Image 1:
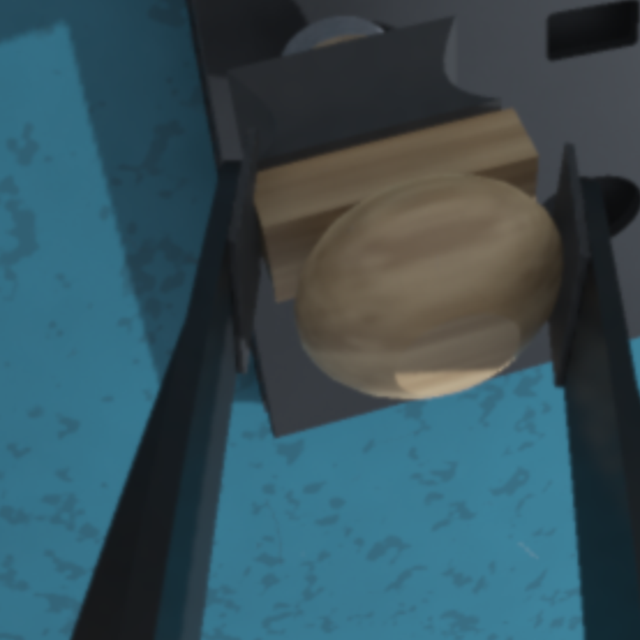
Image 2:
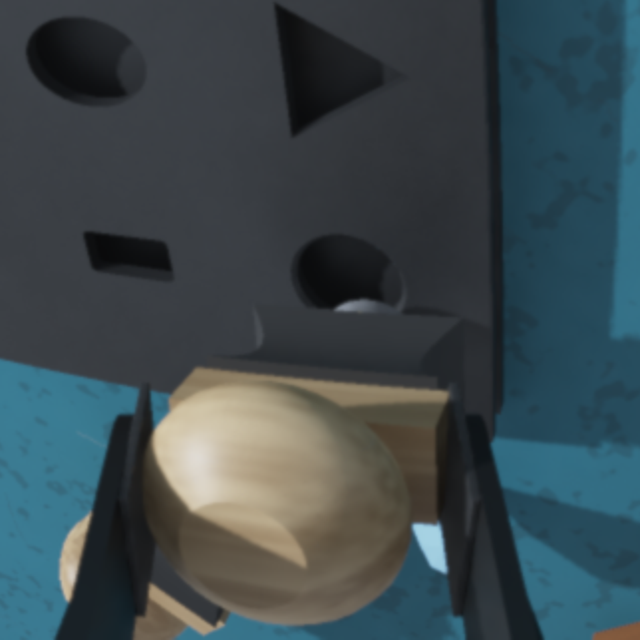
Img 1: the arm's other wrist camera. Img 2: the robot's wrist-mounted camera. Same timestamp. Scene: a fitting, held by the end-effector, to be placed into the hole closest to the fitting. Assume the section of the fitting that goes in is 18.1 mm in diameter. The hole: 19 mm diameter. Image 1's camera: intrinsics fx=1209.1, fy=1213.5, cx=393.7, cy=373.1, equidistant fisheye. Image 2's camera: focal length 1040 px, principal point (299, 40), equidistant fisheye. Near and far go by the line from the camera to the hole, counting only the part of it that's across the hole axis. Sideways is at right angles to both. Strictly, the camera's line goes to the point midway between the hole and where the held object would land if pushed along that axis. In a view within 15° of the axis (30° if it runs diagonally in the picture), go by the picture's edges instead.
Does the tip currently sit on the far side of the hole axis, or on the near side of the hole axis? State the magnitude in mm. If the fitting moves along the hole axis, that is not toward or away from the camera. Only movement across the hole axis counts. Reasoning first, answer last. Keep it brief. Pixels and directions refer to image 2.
Image 2: tip at (371, 346), hole at (347, 284)
Image 1: tip at (333, 59), hole at (359, 77)
Let g be the gap along the axis, d the offset away from image 2's camera, and s the offset to the right in image 2
s ≈ 8.1 mm
In image 2 it looks 7.9 mm out along the axis: 0.66 g + 0.75 d - 0.03 s = 7.9
In image 1 it looks -4.6 mm out along the axis: 0.53 g - 0.59 d - 0.6 s = -4.6
Solving: g = 6.4 mm, d = 5.3 mm
Answer: 5.3 mm to the far side

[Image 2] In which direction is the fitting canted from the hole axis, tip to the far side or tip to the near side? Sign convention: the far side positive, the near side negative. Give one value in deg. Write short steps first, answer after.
If it were straight, the fitting would be seen about 44° from end-on
It's seen about 32° from end-on
Its rear end leans 44 - 32 = 12° to the near side, so its tip points to the far side
Answer: 12

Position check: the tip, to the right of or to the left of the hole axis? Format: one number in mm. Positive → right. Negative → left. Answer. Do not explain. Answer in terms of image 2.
8.1

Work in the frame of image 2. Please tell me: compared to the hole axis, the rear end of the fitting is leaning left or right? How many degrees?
5 degrees left
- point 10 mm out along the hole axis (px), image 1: (376, 105)
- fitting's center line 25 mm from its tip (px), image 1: (379, 169)
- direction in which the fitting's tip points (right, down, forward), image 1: [-0.30, -0.79, 0.53]
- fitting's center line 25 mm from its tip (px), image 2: (326, 421)
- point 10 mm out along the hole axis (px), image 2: (330, 320)
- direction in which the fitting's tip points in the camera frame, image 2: [0.33, -0.19, 0.93]
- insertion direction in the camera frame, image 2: [0.32, -0.41, 0.85]
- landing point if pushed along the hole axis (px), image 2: (381, 323)
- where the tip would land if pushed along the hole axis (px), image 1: (322, 42)
